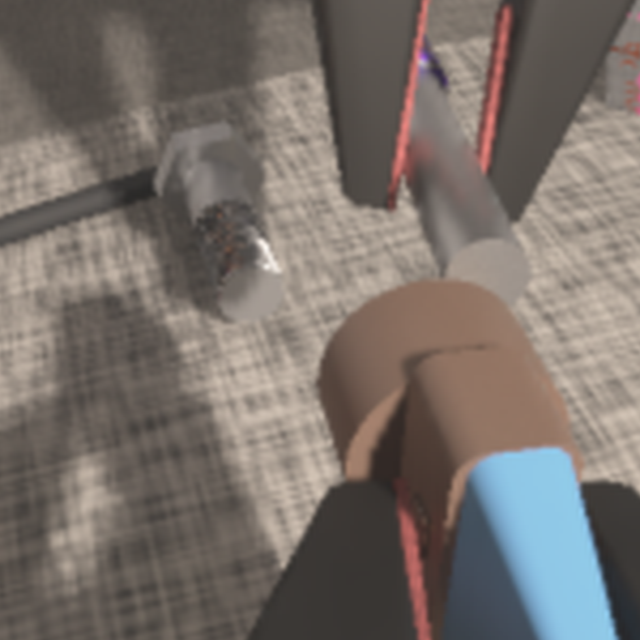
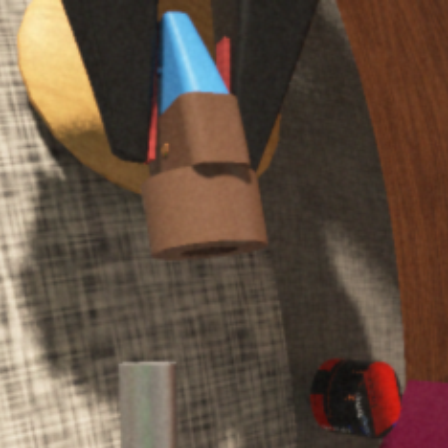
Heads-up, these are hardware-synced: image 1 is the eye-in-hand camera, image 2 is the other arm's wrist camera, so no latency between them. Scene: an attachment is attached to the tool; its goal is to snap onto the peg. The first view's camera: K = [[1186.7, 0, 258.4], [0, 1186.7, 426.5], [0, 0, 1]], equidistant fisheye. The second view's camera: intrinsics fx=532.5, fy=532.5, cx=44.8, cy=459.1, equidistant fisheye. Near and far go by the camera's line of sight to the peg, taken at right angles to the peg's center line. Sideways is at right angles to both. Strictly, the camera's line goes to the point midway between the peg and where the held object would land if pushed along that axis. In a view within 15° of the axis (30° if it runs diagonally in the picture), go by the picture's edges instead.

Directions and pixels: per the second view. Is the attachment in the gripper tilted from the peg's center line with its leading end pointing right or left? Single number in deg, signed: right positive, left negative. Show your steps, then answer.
Leading end at [209, 251]
50 mm back along its center line: [167, 32]
If it were straight, that would be at [187, 33]
The difference has a component of 19.9 px left
At about 4.73 px/mm, that's 19.9 / 4.73 = 4.2 mm
Its tail end leans asin(4.2 / 50) = 5° that way, so its leading end points right
Final answer: 5
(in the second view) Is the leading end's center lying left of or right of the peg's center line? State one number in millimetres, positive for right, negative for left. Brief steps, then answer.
Leading end at [209, 251], peg at [147, 363]
Gap along the axis ≈ 22.0 mm
Pushed straight on, it lands at [213, 362]
Its miss has a component of 65.8 px right
Scale that way ≈ 5.08 px/mm
Offset = 65.8 / 5.08 = 13.0 mm
Final answer: 13.0
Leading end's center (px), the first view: [421, 368]
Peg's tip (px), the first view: [488, 277]
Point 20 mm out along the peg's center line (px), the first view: [528, 373]
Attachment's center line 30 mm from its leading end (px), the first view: [508, 569]
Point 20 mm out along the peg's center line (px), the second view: [143, 261]
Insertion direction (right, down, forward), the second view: [0.05, 0.97, 0.22]
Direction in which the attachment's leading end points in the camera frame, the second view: [0.13, 0.97, 0.22]
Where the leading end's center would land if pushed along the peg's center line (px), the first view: [388, 261]
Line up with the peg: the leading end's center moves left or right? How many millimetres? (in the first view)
Right, 10.8 mm
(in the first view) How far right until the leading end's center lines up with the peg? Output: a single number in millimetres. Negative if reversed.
10.8
